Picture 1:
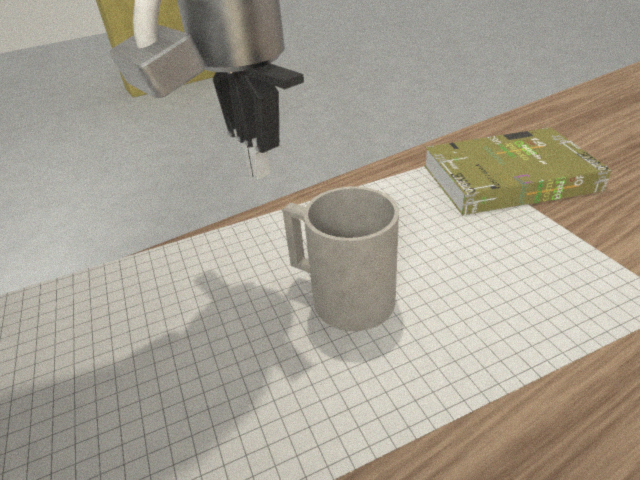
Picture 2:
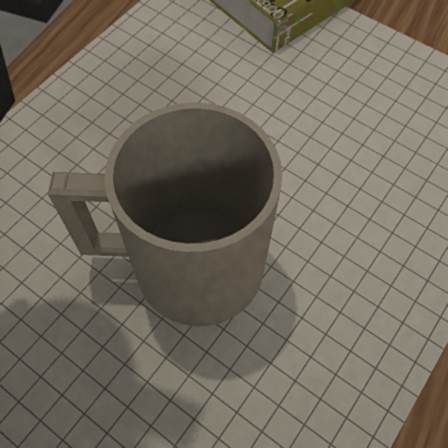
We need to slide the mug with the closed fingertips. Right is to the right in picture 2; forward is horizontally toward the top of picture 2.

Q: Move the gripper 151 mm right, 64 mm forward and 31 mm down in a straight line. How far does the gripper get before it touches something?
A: About 90 mm
